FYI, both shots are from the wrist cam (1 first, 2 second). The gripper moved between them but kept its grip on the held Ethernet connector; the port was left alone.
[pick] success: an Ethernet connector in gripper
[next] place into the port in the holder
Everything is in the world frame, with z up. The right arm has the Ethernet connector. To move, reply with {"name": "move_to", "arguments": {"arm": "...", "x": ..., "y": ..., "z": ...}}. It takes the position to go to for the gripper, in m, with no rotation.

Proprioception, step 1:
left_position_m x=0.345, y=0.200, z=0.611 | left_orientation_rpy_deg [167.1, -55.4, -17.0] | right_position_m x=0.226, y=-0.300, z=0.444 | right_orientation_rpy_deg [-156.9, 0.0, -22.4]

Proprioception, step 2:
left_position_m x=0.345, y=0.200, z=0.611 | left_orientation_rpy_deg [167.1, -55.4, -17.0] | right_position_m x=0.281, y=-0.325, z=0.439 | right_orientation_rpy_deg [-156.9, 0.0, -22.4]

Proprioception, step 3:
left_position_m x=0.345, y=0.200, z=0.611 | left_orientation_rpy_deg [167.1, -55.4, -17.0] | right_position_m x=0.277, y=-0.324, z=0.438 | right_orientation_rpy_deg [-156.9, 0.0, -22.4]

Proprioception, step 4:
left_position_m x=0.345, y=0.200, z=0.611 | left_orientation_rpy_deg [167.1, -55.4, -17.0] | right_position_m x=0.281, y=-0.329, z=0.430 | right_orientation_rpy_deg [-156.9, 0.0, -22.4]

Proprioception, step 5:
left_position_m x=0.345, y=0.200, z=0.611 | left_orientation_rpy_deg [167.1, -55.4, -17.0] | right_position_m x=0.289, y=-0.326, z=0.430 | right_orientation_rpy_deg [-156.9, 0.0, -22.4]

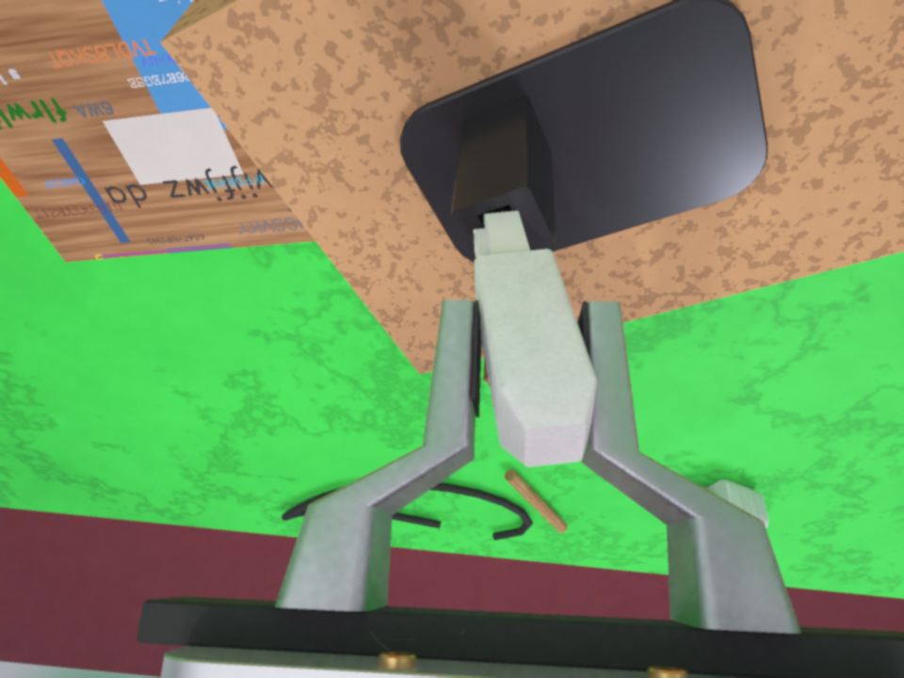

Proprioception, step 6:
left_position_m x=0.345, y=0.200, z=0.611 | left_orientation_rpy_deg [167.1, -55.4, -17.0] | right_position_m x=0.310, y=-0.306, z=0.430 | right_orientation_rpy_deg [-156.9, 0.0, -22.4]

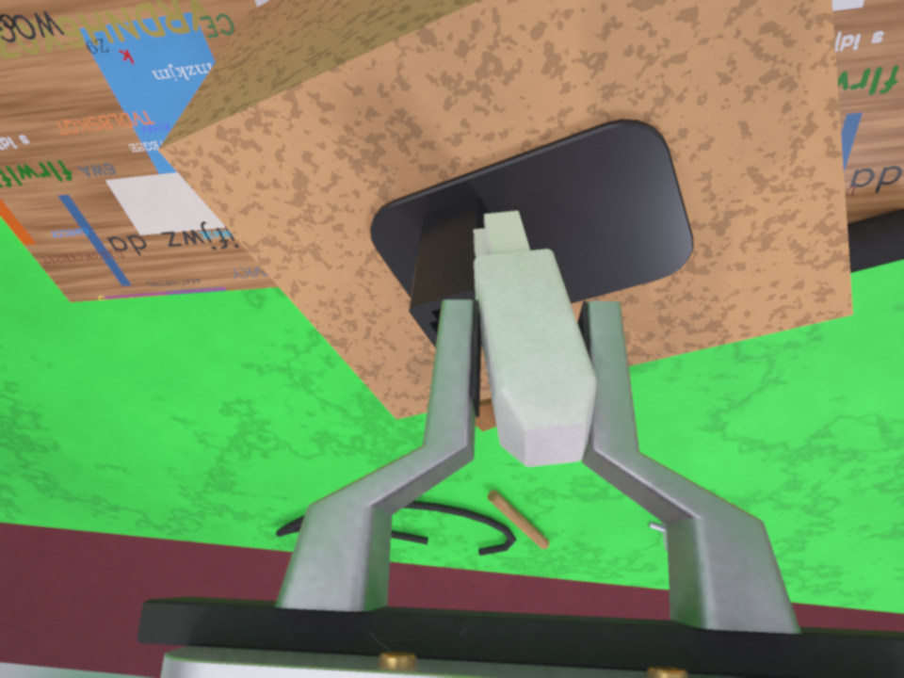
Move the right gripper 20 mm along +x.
{"name": "move_to", "arguments": {"arm": "right", "x": 0.330, "y": -0.306, "z": 0.430}}

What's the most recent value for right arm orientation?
[-156.9, 0.0, -22.4]
